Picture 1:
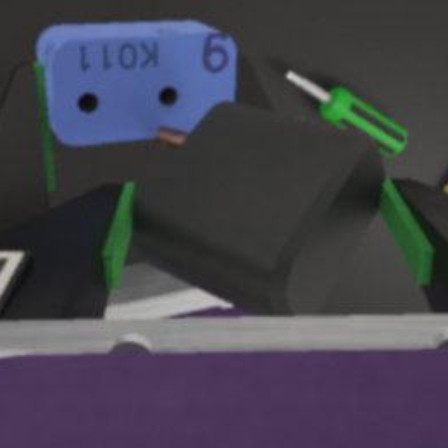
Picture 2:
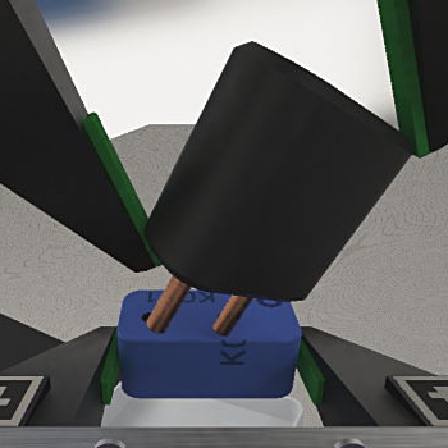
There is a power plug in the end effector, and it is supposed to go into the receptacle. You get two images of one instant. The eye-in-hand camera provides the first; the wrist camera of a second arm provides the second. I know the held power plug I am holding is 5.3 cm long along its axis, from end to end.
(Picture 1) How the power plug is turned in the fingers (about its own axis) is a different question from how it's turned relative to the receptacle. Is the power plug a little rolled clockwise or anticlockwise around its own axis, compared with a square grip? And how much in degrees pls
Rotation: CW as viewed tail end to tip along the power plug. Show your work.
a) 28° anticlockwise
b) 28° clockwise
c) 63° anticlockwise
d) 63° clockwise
Across its tip, its midline runs from (103, 199) to (165, 127)
Square in the fingers, that would run from (96, 179) to (170, 147)
So it's rolled about 28° anticlockwise
=> a
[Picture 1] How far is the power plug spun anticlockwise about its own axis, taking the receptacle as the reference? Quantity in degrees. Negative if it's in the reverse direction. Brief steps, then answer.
Across its tip, its midline runs from (103, 199) to (165, 127)
Matched to the receptacle, that would run from (96, 176) to (170, 150)
So it's rolled about 32° anticlockwise
=> 32
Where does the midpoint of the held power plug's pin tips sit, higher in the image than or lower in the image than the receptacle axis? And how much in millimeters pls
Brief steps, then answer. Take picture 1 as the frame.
Tip at (135, 162), receptacle at (129, 99)
Gap along the axis ≈ 5.4 mm
Pushed straight in, it lands at (129, 154)
Its miss has a component of 54.5 px toward the bottom of the picture
Scale that way ≈ 4.05 px/mm
Offset = 54.5 / 4.05 = 13.5 mm
=> lower, 13.5 mm
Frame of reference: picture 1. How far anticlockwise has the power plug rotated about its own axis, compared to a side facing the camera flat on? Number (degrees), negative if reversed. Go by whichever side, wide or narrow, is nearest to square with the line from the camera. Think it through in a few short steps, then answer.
Across its tip, its midline runs from (103, 199) to (165, 127)
Square to the camera, that would run from (118, 210) to (152, 114)
So it's rolled about 30° clockwise
=> -30
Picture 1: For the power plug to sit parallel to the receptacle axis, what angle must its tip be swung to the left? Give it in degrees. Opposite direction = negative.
-27
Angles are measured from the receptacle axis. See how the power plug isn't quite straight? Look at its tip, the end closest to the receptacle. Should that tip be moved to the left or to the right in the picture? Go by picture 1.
Right
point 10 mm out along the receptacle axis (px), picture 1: (142, 111)
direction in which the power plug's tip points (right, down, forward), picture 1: [-0.77, -0.23, 0.60]
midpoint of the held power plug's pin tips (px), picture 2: (189, 330)
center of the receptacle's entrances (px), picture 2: (189, 317)
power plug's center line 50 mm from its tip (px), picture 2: (325, 111)
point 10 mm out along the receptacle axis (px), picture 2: (189, 282)
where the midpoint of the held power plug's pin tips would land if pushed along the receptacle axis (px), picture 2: (189, 349)
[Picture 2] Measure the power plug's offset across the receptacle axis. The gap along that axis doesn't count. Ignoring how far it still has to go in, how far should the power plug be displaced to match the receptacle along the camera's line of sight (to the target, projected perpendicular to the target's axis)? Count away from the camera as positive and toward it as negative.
+13.5 mm
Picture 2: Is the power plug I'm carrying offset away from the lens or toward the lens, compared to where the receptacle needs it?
It's offset toward the lens.
